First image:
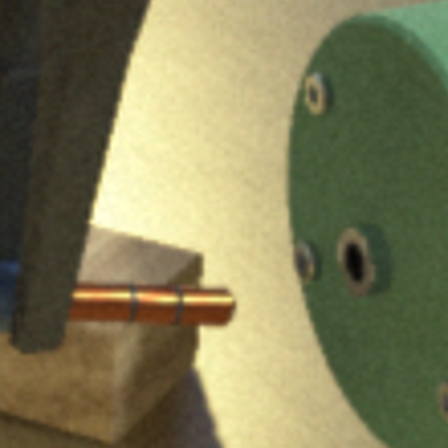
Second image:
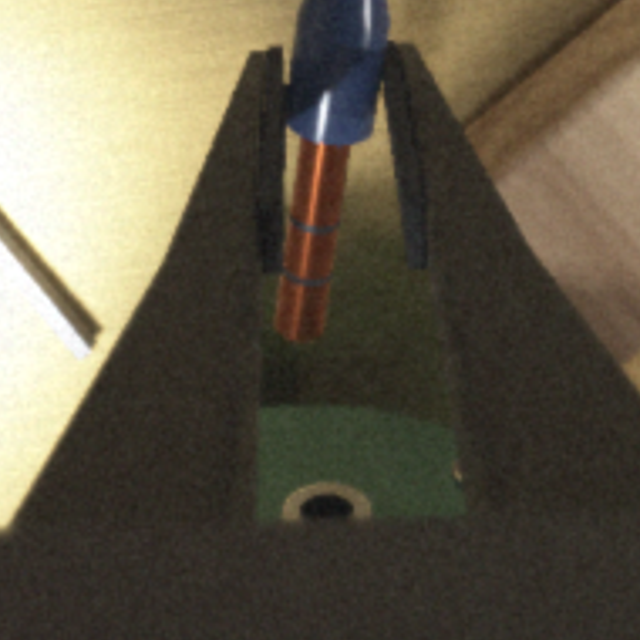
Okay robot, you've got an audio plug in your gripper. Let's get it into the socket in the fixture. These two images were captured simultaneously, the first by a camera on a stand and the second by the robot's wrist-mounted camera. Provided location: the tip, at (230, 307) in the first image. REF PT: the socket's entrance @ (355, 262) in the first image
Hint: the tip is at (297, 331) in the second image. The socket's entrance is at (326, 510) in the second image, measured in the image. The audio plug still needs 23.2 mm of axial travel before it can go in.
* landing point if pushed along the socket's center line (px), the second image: (309, 498)

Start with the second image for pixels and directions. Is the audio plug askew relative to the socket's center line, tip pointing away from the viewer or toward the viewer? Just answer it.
away

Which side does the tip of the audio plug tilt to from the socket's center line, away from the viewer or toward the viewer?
away
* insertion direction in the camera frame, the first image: [0.90, -0.19, 0.38]
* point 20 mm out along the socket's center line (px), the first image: (243, 284)
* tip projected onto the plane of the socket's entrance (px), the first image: (360, 282)
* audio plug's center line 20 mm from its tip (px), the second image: (317, 194)

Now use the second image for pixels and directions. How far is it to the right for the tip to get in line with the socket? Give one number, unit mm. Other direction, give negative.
2.1

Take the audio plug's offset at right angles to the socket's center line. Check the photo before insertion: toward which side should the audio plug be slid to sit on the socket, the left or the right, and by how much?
The right, 2.1 mm

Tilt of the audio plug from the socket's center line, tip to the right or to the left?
left

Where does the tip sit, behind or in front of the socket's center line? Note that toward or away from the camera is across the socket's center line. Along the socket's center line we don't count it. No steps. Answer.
behind
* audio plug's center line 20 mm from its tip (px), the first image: (109, 302)

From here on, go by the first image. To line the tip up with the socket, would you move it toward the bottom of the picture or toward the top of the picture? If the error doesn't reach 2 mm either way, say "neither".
up
